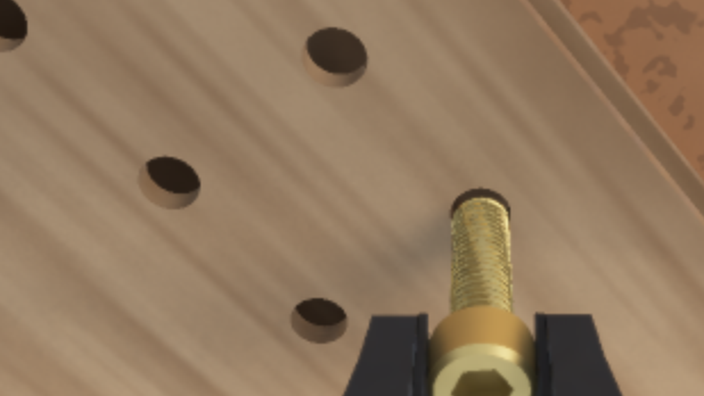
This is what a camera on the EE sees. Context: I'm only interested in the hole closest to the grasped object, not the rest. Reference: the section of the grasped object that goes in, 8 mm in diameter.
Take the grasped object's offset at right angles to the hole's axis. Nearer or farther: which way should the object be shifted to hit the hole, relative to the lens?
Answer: Nearer
